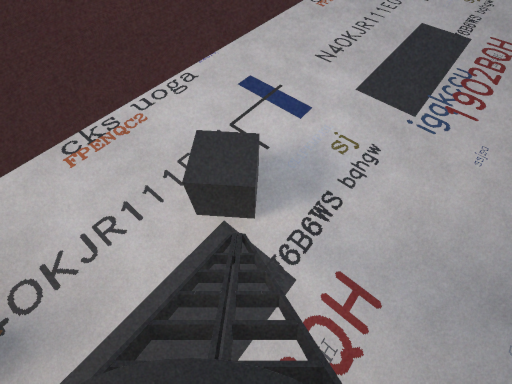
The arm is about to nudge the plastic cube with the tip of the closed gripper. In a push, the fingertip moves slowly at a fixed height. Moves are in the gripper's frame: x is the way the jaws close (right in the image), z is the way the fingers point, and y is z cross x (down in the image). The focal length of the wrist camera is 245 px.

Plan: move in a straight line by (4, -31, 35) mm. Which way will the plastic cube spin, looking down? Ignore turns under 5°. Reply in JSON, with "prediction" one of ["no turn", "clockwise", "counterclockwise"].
{"prediction": "counterclockwise"}

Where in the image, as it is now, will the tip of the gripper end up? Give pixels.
(245, 174)

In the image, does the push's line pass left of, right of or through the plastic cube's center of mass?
Right of it
